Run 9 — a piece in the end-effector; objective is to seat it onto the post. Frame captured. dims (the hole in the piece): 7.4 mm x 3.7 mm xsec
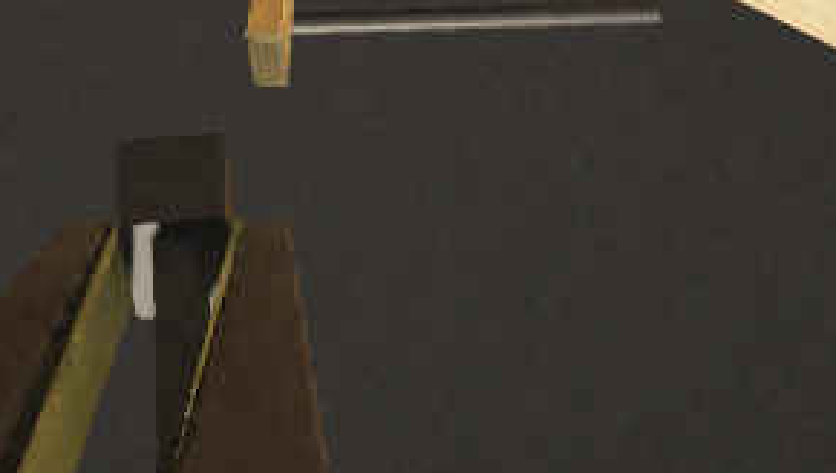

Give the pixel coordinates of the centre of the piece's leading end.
(179, 182)

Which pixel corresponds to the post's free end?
(267, 64)

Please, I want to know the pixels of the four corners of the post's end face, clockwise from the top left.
(252, 42), (276, 42), (282, 86), (258, 86)

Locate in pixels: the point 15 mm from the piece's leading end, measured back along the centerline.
(182, 319)

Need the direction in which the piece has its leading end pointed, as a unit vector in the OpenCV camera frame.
[-0.13, -0.77, 0.63]

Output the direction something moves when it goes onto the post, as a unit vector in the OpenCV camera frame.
[-0.02, -0.81, 0.58]

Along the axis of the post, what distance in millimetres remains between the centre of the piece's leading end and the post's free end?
6.4 mm

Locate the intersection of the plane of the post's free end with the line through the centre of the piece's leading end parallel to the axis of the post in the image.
(185, 126)

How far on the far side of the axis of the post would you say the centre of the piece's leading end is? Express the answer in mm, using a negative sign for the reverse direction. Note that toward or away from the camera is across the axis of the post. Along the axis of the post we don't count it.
9.6

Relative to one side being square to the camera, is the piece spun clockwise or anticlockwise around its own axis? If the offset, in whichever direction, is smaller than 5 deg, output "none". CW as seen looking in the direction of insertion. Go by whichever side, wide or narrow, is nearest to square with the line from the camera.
anticlockwise

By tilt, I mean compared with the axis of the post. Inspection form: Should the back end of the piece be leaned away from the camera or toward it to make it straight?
The back end should be leaned 5.0° away from the camera.

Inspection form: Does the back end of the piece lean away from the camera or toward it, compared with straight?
The back end leans 5.0° toward the camera.

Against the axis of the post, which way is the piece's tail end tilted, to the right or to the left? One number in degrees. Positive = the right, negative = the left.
6.0

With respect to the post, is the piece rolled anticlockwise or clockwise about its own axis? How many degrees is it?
0.0 deg
